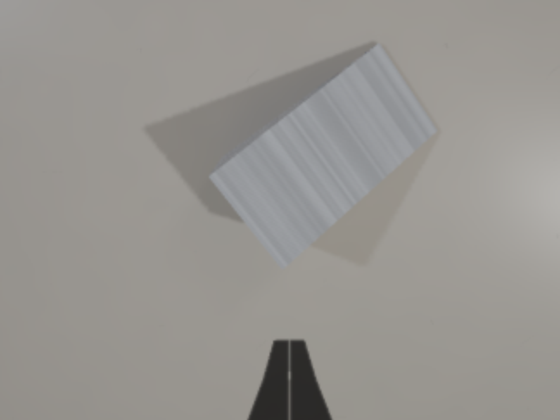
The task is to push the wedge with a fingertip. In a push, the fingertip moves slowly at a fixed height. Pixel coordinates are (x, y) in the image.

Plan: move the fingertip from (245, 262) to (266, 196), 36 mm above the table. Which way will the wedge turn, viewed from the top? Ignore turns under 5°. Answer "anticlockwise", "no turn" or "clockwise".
clockwise
